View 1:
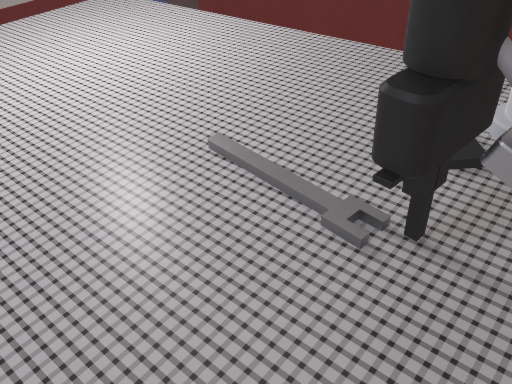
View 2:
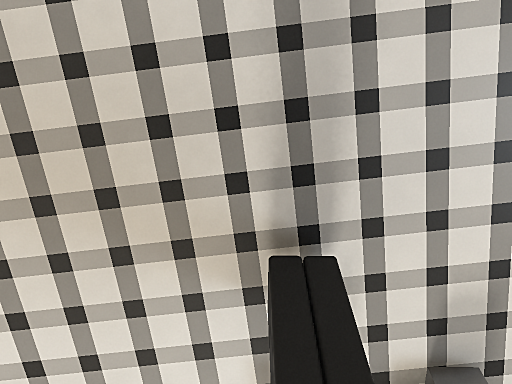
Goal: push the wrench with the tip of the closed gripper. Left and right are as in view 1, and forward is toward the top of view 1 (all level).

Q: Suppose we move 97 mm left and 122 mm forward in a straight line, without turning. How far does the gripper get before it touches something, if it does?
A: About 19 mm
